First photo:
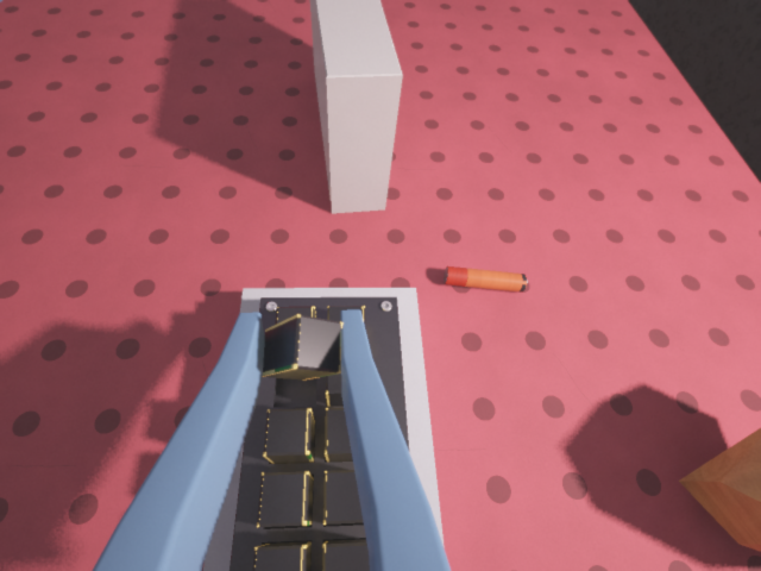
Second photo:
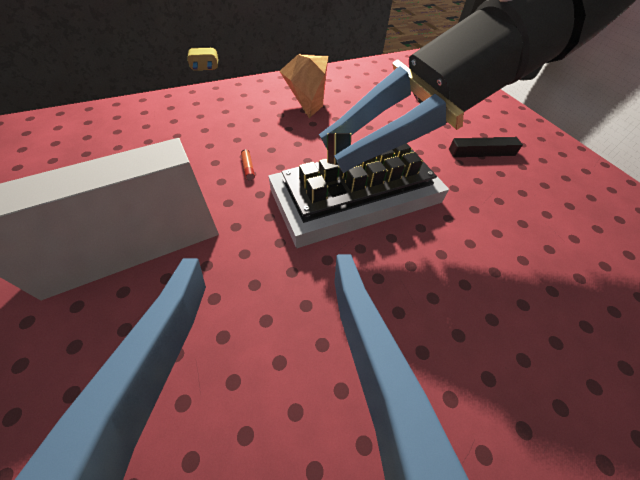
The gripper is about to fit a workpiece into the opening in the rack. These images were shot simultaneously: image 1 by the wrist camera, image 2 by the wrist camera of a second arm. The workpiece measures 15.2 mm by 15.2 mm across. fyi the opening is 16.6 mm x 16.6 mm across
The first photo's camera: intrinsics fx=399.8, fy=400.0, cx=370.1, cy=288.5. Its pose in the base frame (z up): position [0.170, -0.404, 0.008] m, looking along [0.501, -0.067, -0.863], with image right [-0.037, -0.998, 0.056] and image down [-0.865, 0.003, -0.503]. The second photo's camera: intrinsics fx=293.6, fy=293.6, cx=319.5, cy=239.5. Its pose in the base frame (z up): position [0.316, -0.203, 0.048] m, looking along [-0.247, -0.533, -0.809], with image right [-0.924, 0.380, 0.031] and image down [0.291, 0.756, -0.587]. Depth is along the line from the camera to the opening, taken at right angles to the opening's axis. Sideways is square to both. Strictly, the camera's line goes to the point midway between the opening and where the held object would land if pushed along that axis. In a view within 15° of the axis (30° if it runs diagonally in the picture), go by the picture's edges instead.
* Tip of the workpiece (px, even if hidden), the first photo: [284, 355]
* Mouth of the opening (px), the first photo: [295, 386]
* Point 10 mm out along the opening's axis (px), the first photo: [293, 378]
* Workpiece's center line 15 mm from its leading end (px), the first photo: [304, 349]
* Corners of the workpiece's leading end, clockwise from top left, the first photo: [266, 332], [303, 338], [301, 377], [262, 374]
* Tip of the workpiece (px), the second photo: [338, 163]
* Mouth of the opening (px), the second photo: [336, 189]
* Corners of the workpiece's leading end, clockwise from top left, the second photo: [328, 163], [341, 162], [349, 164], [335, 164]
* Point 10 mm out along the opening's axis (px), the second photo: [337, 181]
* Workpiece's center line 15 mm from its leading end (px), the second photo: [339, 145]
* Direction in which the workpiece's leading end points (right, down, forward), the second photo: [0.01, 0.94, 0.34]
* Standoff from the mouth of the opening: 32 mm
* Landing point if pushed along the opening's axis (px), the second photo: [335, 190]
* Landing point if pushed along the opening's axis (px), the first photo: [294, 384]
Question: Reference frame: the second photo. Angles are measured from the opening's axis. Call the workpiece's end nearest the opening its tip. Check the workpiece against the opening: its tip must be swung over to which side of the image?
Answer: Left
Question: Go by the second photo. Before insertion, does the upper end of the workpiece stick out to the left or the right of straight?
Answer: left
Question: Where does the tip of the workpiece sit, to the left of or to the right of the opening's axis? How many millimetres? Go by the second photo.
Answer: 0 mm
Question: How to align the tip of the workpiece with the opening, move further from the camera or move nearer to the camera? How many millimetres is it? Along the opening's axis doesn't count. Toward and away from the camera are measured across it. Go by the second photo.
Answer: 1 mm further
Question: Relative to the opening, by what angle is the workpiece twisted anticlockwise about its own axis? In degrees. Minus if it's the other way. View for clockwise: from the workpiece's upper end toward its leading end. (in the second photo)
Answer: 1
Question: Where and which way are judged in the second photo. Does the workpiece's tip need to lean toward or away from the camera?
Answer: It needs to lean away from the camera.
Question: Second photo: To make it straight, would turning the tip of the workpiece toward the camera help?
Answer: No
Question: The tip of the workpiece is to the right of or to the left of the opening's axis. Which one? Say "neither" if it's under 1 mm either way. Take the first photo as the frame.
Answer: neither
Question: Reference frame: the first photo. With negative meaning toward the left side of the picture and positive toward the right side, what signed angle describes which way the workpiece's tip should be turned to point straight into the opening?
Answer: +25°
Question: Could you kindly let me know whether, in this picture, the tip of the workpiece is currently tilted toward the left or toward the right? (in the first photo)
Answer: The tip is tilted toward the left.
